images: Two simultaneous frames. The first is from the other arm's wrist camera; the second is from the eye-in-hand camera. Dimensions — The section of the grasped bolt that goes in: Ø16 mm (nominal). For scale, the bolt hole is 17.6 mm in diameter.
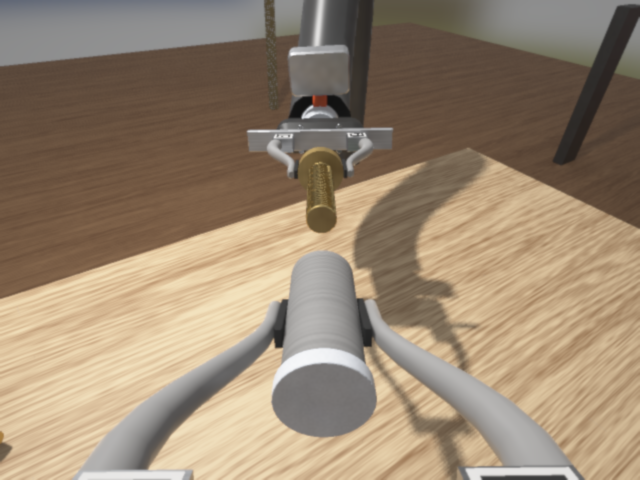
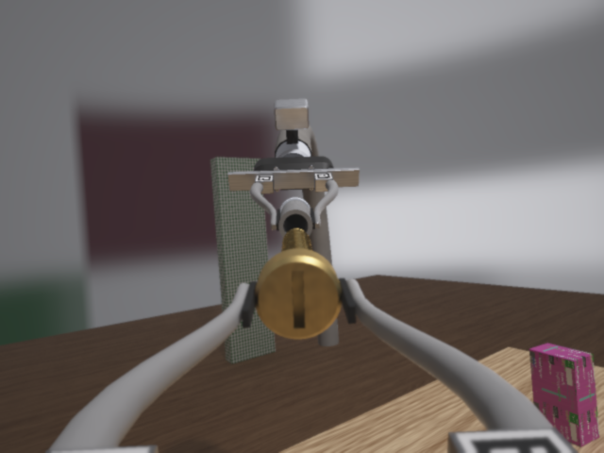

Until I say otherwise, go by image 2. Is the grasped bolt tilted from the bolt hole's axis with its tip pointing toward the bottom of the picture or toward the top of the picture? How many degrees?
0.0 degrees
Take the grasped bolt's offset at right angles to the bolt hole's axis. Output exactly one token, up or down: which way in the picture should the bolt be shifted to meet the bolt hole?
down
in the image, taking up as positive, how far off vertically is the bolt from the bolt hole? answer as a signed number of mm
+0.9 mm
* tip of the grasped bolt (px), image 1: [321, 220]
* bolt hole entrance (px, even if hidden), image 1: [322, 277]
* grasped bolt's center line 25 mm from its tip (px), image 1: [321, 201]
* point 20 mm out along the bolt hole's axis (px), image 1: [321, 252]
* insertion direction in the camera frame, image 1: [0.00, 0.45, -0.89]
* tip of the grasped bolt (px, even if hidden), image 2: [296, 241]
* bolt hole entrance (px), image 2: [295, 226]
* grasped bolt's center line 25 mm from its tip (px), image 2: [296, 253]
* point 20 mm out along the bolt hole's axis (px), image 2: [295, 232]
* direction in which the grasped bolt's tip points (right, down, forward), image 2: [-0.02, -0.19, 0.98]
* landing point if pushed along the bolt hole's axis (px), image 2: [295, 224]
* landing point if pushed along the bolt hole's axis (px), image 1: [322, 275]
